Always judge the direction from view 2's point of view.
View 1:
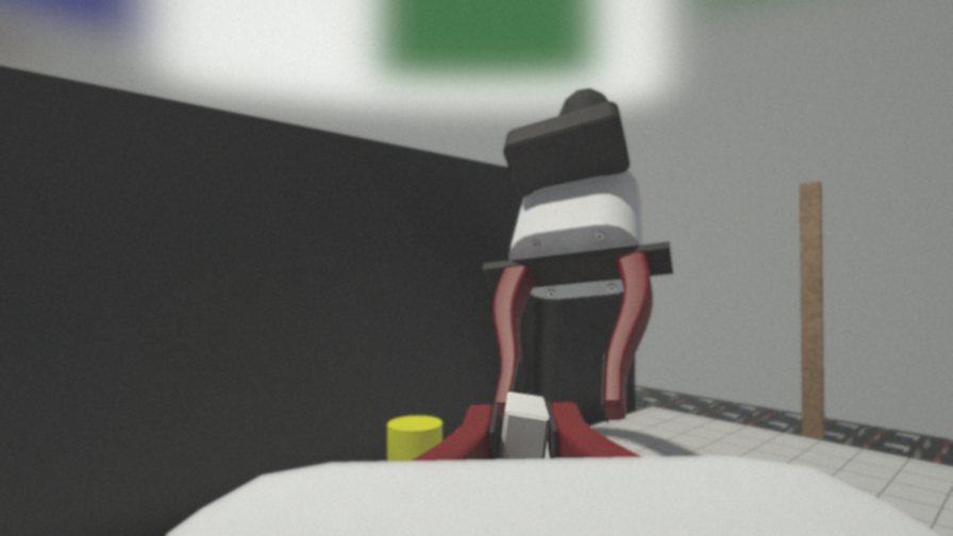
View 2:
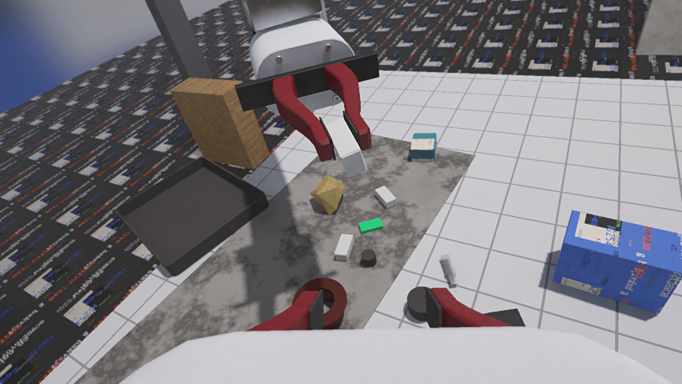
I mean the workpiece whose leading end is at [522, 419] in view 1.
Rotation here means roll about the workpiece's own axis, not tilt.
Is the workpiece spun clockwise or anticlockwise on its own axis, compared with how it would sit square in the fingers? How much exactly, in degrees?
Anticlockwise, 10°

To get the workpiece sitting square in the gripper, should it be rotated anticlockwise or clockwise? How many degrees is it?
Clockwise, 10°
